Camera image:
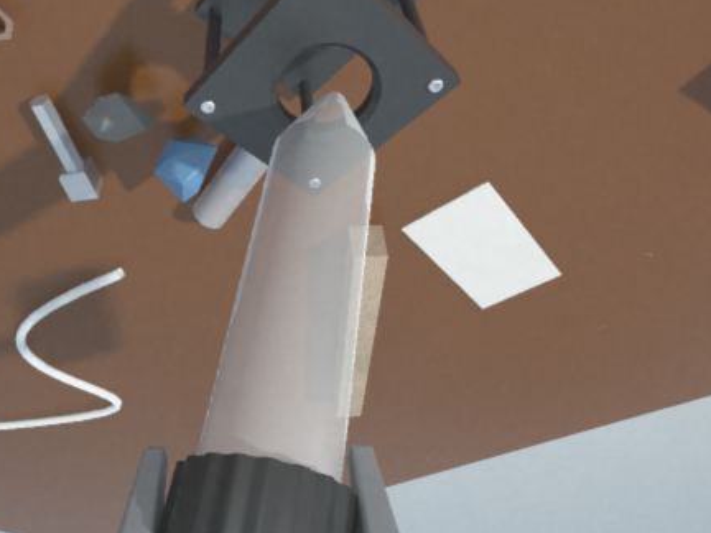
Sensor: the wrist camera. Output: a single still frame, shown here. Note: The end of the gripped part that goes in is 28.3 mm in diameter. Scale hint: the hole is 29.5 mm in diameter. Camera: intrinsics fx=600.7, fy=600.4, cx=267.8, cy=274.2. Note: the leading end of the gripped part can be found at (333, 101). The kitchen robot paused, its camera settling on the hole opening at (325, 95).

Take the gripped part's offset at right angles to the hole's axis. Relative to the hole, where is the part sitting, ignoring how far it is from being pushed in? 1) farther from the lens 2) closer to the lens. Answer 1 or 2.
1
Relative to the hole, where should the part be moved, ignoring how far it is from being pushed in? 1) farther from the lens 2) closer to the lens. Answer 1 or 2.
2
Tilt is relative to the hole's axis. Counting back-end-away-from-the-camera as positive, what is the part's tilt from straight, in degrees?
2 degrees
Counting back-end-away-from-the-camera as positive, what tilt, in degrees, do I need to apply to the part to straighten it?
-2 degrees
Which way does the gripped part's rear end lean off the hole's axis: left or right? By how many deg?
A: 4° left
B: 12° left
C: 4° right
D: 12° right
B
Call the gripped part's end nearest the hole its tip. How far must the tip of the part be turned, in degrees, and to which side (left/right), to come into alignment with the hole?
12 degrees, left
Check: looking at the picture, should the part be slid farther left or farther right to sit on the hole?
Farther left
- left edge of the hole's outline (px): (277, 103)
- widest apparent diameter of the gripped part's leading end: 24 px
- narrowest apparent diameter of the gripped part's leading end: 19 px
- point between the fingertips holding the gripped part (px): (258, 452)
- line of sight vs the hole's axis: 34°
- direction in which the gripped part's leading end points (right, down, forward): [0.17, -0.80, 0.57]
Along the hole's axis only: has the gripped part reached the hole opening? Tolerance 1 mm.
yes
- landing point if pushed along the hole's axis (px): (333, 99)
